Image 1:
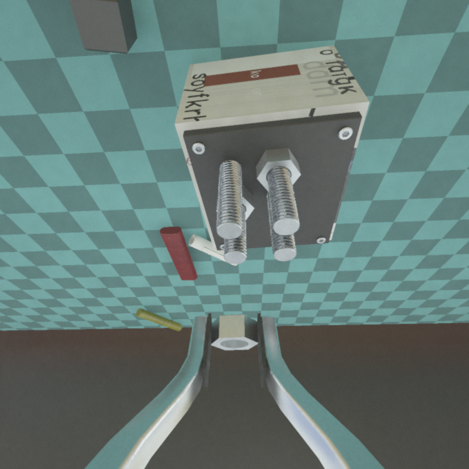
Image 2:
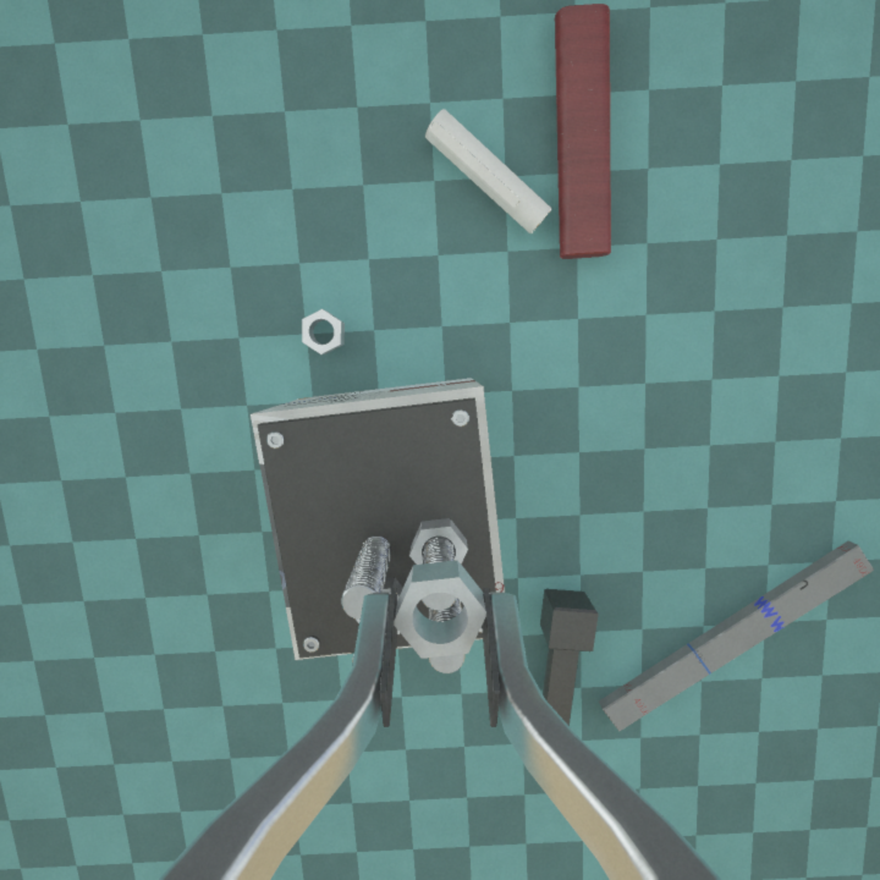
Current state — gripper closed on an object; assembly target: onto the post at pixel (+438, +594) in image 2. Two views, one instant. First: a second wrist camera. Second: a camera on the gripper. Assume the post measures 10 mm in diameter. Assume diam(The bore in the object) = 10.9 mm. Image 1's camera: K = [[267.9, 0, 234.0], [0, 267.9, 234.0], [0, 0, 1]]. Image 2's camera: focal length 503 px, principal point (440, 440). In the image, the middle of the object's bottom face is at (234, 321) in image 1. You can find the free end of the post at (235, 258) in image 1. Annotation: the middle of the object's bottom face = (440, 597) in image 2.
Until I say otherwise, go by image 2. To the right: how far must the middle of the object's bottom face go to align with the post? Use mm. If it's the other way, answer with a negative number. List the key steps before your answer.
Leading end at (440, 597), post at (438, 594)
Gap along the axis ≈ 23.1 mm
Pushed straight on, it lands at (439, 554)
Its miss has a component of 1.2 px to the right
Scale that way ≈ 3.87 px/mm
Offset = 1.2 / 3.87 = 0.3 mm
Answer: -0.3
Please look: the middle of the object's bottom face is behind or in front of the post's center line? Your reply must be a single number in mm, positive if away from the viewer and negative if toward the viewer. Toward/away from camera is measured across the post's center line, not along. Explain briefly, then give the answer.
Image 2: leading end at (440, 597), post at (438, 594)
Image 1: leading end at (234, 321), post at (235, 258)
Let g be the gap along the axis, d the offset away from image 2's camera, and s the offset to the right in image 2
s ≈ 0.3 mm
In image 2 it looks 0.7 mm out along the axis: 0.45 g + 0.89 d = 0.7
In image 1 it looks 25.3 mm out along the axis: 0.84 g - 0.54 d = 25.3
Solving: g = 23.1 mm, d = -10.9 mm
Answer: -10.9
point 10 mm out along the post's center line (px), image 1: (235, 279)
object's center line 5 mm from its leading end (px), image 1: (234, 334)
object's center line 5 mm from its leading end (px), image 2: (440, 609)
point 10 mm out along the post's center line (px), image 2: (438, 613)
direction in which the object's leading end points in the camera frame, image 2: [0.00, -0.17, 0.99]
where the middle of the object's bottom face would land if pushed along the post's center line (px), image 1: (234, 271)
